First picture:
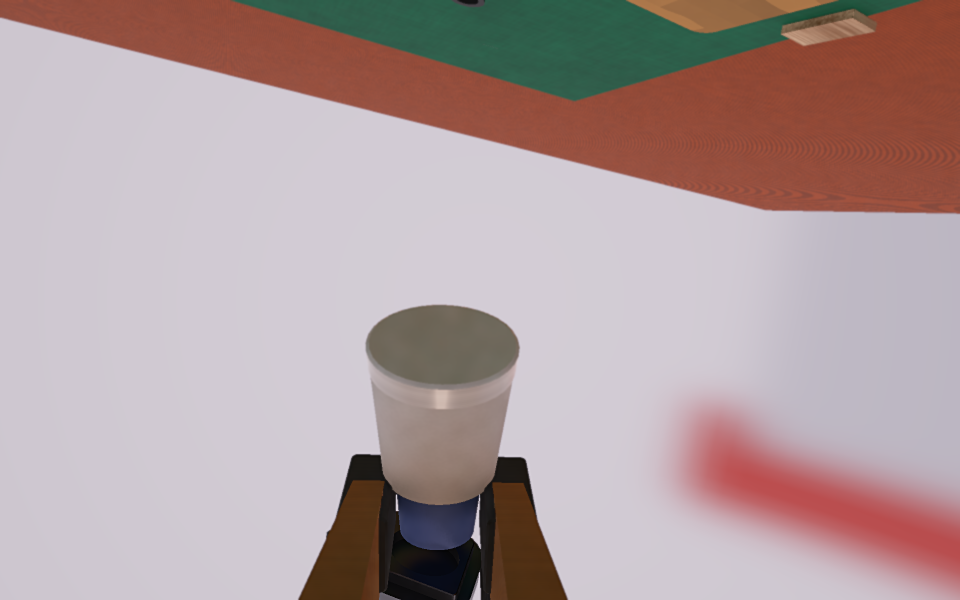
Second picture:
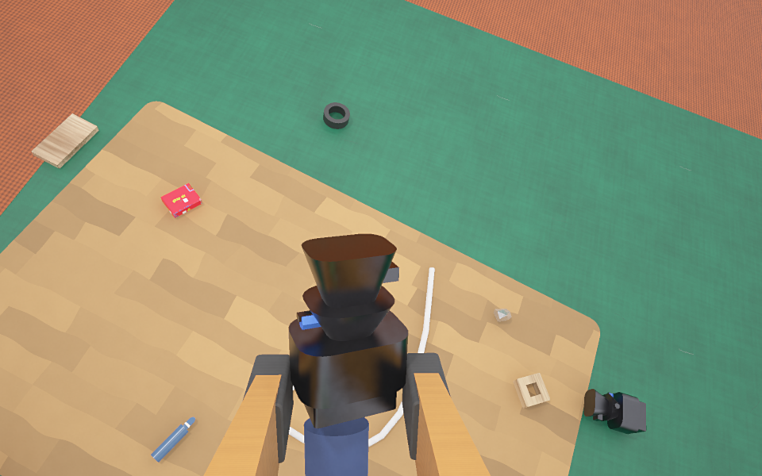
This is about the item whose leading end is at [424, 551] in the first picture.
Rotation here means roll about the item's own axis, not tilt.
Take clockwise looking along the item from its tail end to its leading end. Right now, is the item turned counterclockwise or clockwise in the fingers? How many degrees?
Counterclockwise, 19°

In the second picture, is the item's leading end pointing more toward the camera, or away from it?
Away
